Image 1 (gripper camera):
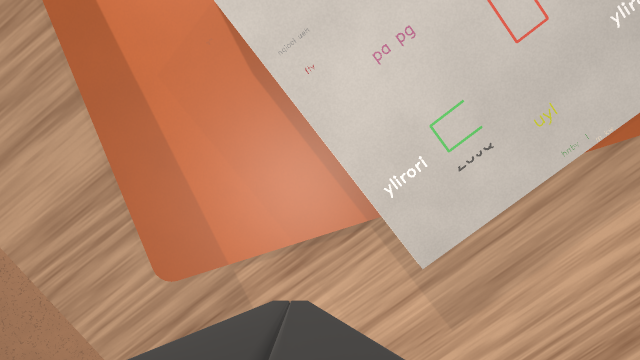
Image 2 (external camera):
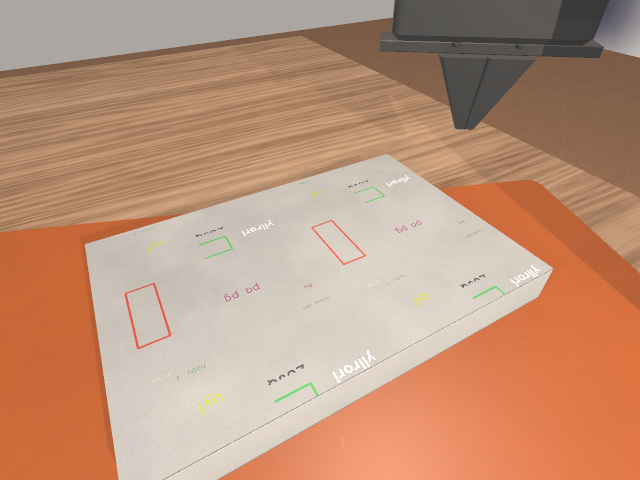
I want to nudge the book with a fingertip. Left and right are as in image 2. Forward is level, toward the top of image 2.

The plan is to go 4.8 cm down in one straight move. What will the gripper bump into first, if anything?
The table
